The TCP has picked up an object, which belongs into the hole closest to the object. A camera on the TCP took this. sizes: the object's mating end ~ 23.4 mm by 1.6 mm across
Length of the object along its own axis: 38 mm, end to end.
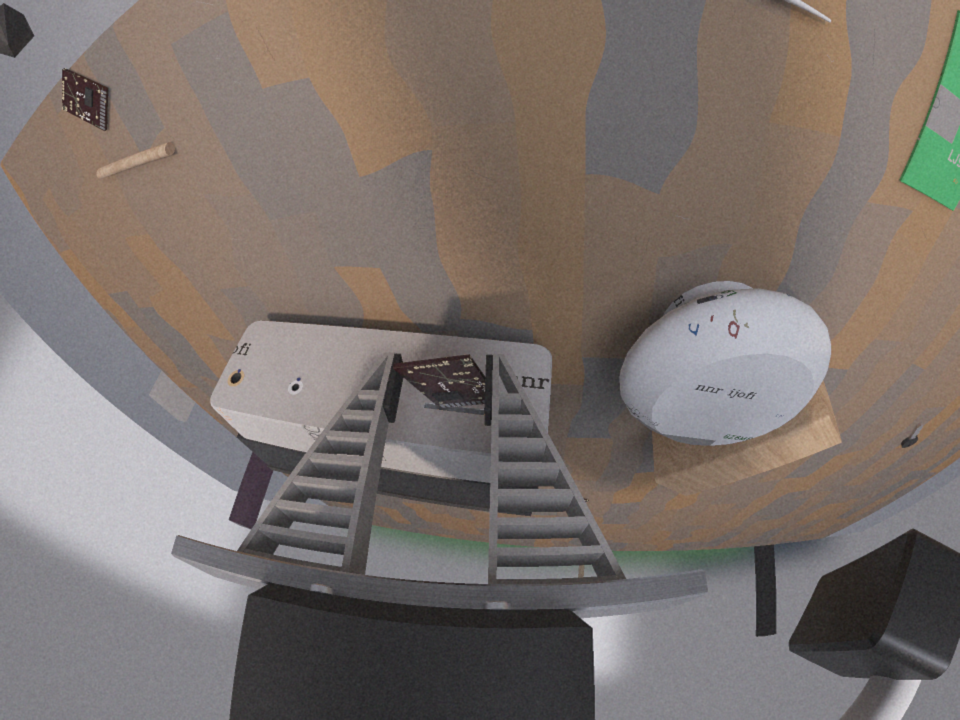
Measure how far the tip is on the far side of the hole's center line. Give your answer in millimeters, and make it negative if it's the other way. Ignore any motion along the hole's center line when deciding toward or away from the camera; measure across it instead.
-4.6
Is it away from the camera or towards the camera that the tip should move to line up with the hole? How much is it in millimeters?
4.6 mm away
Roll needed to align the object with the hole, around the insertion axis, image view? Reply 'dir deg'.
cw 6
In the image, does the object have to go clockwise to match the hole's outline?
Yes.
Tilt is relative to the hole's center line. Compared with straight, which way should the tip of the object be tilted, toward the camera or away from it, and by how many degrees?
Toward the camera, 9°
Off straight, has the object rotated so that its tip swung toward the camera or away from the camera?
Away from the camera
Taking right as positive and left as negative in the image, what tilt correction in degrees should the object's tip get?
-16°
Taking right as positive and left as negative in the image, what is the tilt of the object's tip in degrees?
16°
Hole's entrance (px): (454, 408)
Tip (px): (469, 403)
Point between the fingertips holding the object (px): (444, 362)
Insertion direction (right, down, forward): [0.02, 0.58, 0.81]
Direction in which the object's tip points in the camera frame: [0.27, 0.39, 0.88]
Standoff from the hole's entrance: 10.2 mm
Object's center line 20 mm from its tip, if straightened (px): (466, 372)
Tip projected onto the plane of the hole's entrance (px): (471, 416)
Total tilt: 18°
